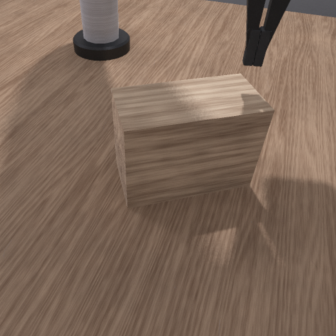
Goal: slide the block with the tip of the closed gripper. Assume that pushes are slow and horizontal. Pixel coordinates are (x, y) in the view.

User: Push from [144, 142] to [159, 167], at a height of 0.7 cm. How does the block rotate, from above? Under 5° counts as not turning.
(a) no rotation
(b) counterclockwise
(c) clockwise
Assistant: b
